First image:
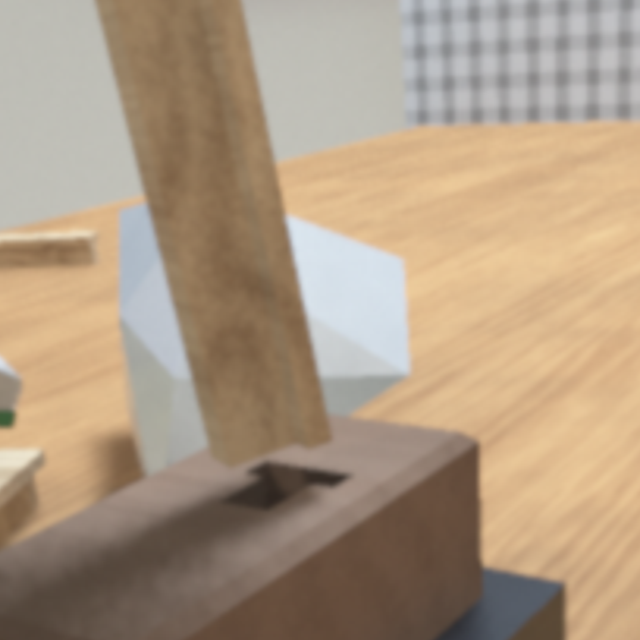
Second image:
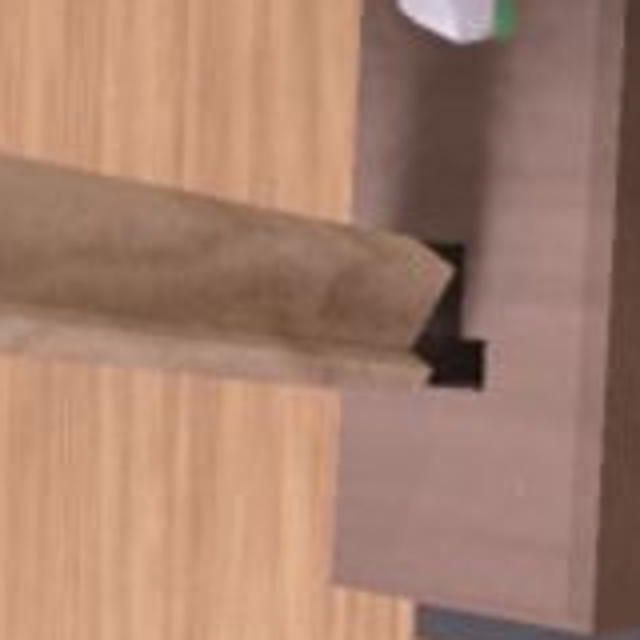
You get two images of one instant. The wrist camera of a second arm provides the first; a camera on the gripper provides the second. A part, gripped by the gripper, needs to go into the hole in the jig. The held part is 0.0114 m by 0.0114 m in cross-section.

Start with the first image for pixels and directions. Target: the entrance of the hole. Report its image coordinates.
(277, 486)
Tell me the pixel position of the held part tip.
(266, 446)
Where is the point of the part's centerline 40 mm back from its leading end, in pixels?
(177, 65)
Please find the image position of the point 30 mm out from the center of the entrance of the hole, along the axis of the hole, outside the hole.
(249, 213)
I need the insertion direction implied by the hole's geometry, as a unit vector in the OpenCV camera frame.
[0.08, 0.90, 0.43]
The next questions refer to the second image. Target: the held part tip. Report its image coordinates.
(402, 309)
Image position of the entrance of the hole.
(432, 314)
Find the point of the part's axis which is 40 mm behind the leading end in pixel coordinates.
(78, 256)
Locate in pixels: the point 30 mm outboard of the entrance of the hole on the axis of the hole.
(182, 304)
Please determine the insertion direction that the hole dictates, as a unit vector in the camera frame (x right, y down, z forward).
[0.68, 0.04, 0.74]
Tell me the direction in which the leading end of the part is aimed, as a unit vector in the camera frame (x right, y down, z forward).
[0.60, 0.11, 0.79]
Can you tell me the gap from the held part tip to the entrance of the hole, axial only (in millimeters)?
4.8 mm
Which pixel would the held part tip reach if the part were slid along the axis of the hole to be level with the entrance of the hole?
(438, 310)
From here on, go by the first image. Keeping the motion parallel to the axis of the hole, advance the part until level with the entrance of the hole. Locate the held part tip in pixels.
(270, 486)
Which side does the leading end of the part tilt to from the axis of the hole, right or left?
right
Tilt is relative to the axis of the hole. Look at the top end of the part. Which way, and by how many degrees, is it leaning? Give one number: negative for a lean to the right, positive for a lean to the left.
+7°
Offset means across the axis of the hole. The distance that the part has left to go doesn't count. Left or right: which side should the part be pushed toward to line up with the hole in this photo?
right
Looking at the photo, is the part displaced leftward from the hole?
Yes
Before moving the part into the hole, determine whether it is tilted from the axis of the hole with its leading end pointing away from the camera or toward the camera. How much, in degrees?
0°
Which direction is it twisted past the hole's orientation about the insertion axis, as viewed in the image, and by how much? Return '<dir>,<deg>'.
clockwise,29
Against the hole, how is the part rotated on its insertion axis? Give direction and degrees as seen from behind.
Clockwise 29°
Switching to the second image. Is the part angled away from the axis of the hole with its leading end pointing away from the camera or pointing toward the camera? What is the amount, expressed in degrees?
away, 5°
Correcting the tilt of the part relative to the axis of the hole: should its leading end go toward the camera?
yes
